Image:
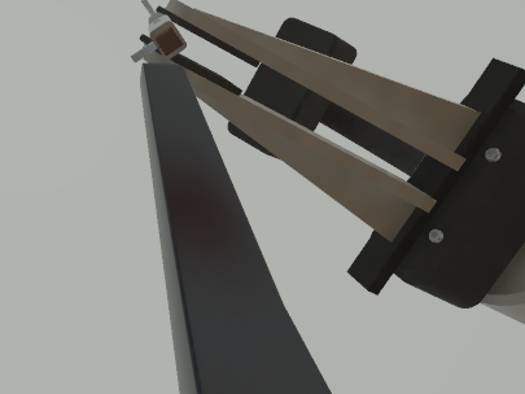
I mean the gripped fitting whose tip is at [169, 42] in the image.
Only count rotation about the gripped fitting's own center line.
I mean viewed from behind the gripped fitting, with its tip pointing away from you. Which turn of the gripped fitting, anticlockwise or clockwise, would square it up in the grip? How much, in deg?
clockwise, 26.1°
